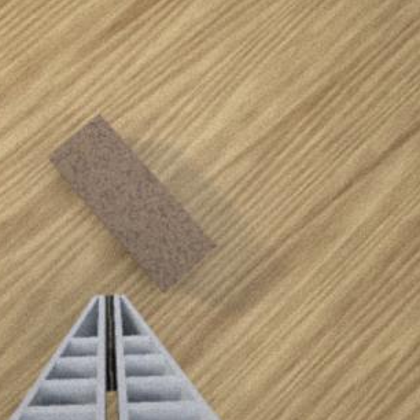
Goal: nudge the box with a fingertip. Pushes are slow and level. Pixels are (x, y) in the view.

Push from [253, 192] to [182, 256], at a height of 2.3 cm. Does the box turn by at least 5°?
Yes.
